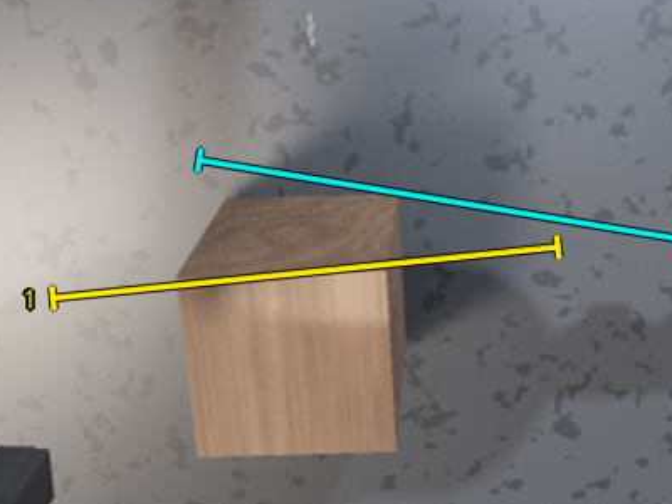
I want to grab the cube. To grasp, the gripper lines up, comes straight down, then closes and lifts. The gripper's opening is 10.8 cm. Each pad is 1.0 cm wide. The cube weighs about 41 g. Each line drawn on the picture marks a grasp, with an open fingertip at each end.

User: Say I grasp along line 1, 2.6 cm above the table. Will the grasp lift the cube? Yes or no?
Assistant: Yes
